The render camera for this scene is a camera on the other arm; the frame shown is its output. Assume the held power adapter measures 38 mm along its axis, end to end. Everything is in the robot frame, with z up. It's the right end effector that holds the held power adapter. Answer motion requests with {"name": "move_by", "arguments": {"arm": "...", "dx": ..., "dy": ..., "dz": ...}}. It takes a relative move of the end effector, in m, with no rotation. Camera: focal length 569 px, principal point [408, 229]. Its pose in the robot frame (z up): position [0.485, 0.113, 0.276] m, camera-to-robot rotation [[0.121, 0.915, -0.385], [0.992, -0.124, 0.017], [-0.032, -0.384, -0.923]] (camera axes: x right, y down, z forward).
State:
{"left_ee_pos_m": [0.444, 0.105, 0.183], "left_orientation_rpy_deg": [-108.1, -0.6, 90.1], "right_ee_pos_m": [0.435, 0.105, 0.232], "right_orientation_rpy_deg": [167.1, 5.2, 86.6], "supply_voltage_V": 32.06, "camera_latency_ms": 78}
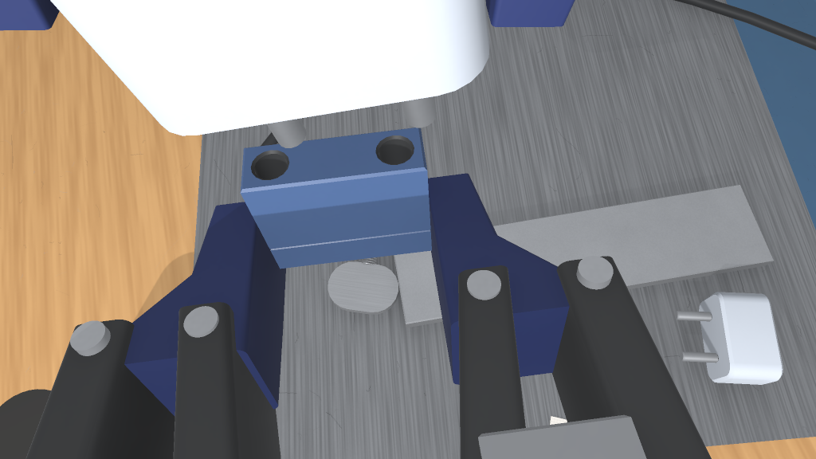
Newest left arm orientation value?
[-108.1, -0.6, 90.1]

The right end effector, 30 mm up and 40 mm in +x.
{"name": "move_by", "arguments": {"arm": "right", "dx": 0.040, "dy": 0.000, "dz": 0.030}}
